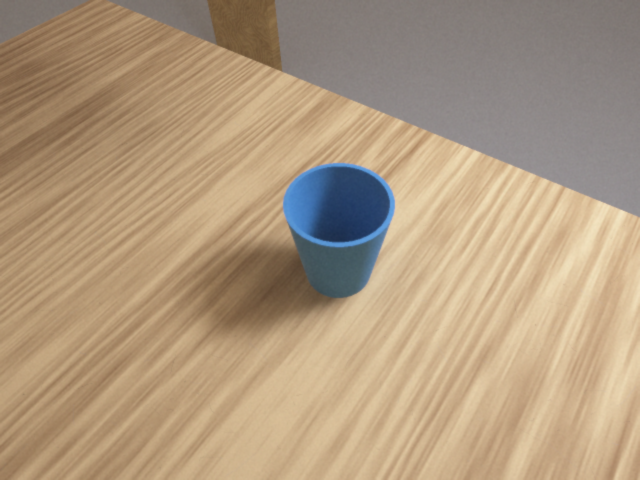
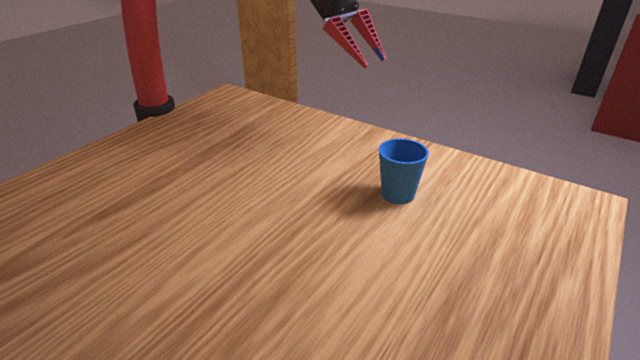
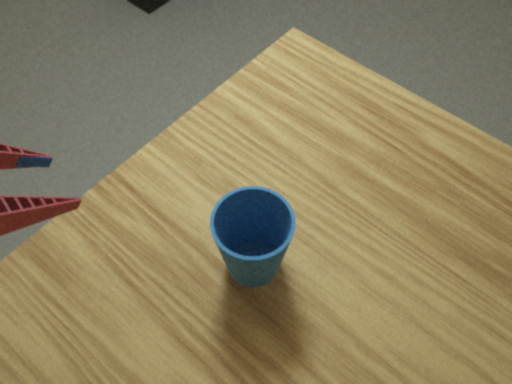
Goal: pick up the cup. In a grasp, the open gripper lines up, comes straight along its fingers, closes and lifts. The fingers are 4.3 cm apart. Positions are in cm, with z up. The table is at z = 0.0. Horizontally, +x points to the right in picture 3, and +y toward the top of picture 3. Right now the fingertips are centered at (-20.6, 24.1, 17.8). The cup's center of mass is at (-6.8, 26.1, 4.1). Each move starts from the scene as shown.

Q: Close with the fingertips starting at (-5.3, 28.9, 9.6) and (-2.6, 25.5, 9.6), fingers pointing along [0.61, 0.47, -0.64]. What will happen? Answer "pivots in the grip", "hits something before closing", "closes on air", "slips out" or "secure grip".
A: closes on air

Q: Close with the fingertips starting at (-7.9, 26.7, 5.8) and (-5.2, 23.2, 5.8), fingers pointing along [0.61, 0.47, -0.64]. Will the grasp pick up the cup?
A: No

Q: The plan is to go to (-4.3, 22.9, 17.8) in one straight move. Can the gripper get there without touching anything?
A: Yes.
